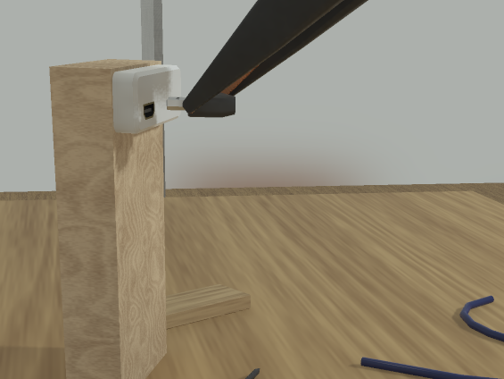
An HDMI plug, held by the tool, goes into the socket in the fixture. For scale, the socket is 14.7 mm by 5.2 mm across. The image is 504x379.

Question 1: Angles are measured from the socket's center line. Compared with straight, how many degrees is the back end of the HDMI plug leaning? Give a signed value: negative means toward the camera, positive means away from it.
+11°
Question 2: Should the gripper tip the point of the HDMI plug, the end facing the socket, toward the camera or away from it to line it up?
Away from it
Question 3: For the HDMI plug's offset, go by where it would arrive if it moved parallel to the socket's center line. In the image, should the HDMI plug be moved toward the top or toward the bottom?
Bottom
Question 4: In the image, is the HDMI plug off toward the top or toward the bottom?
Top
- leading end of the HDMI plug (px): (167, 103)
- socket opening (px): (149, 110)
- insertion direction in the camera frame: [-0.99, -0.07, 0.13]
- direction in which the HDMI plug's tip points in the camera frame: [-1.00, -0.01, -0.06]
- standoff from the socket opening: 8.9 mm
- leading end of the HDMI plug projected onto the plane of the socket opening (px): (147, 102)
